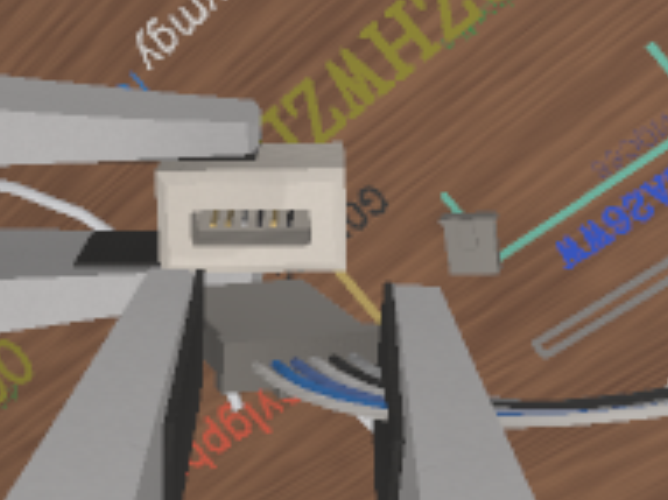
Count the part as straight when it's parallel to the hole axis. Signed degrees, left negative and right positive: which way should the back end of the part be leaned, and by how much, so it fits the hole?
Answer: -23.4°
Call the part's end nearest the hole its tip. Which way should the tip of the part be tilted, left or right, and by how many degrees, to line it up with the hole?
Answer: Right, 23.4 degrees
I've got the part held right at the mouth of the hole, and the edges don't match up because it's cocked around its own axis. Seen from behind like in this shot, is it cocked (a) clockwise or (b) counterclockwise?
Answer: a
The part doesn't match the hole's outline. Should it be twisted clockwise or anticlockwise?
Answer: anticlockwise
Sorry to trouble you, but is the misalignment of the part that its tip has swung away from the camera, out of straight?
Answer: Yes
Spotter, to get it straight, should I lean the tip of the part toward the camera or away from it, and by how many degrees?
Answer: Toward the camera, 5.4°
